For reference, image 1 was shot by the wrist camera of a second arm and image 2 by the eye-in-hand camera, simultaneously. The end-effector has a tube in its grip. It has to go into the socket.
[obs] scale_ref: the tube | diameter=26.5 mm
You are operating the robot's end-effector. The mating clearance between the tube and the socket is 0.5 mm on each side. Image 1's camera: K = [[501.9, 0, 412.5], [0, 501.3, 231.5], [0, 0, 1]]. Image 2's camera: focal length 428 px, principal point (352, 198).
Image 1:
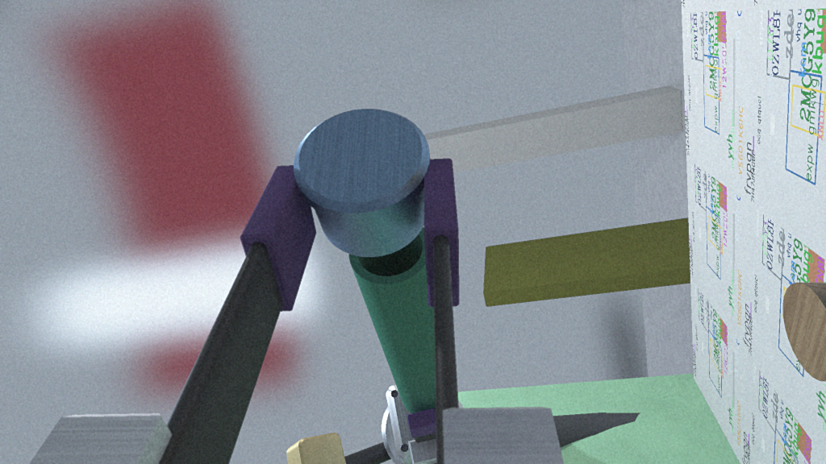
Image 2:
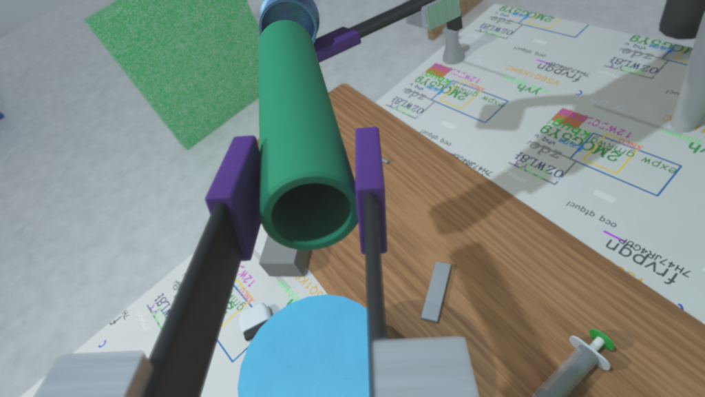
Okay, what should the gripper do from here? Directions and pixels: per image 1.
Swing the tube's rear end 6° farther from the camera, pivoting on its leading end. Move the tube 2 mm left. Then slide it straight in.
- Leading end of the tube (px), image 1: (389, 248)
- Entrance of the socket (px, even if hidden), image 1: (373, 210)
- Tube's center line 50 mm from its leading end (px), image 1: (408, 323)
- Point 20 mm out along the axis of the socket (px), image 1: (381, 247)
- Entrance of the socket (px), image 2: (288, 30)
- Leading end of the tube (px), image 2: (286, 48)
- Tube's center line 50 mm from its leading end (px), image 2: (292, 91)
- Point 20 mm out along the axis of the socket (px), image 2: (286, 42)
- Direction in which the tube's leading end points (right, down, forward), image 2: [-0.17, -0.61, 0.77]
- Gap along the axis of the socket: 22 mm
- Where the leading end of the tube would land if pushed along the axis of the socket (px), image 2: (288, 34)
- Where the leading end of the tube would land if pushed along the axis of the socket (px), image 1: (381, 207)
